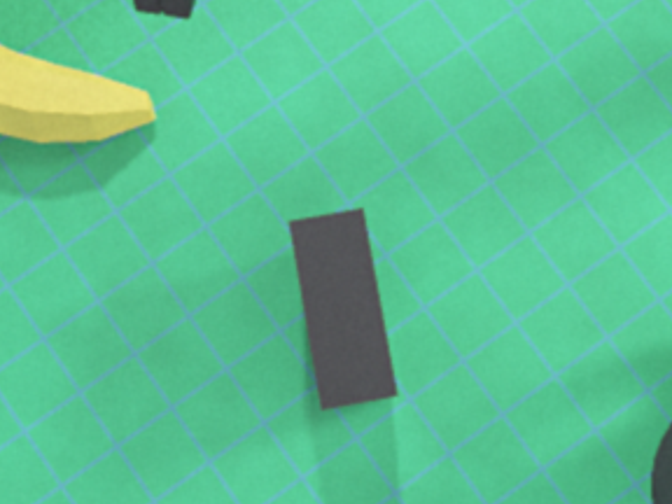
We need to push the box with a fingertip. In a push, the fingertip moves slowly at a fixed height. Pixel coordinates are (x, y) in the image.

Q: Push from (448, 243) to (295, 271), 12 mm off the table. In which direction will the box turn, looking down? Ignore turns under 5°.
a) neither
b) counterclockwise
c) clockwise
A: b
